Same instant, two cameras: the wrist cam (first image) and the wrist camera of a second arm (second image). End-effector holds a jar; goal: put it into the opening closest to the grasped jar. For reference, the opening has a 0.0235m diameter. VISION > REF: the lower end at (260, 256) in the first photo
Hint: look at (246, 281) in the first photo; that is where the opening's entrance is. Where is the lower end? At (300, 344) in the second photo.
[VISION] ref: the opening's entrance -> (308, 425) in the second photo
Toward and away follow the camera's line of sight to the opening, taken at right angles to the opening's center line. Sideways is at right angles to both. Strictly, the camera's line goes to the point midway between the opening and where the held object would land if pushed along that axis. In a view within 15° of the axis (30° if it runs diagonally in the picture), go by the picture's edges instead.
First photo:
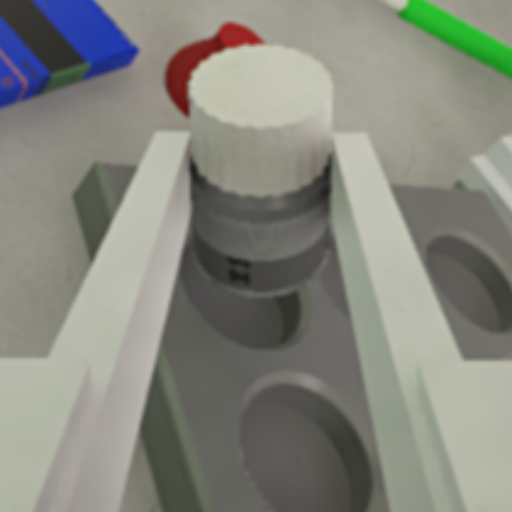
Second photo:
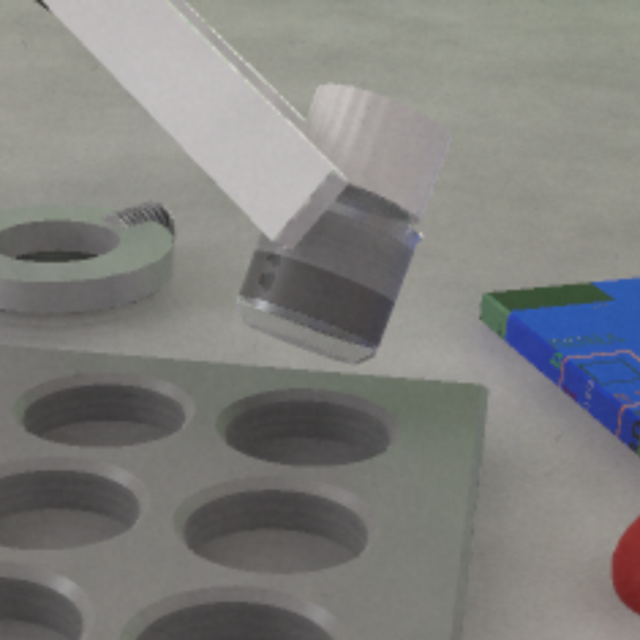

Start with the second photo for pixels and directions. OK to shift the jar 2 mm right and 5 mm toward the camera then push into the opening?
No. Tilt the jar's upper end 18° left and 25° toward the camera, pivoting on its lower end. Then make that move, and guide it straight in.
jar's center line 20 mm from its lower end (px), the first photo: (260, 158)
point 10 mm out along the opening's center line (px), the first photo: (277, 246)
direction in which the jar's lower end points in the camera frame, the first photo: [0.00, 0.82, 0.57]
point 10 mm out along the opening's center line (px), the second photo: (310, 359)
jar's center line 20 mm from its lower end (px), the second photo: (350, 206)
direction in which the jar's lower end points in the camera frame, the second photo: [-0.35, 0.93, 0.13]
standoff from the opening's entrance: 10 mm
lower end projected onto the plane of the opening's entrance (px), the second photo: (297, 411)
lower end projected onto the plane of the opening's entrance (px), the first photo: (228, 292)
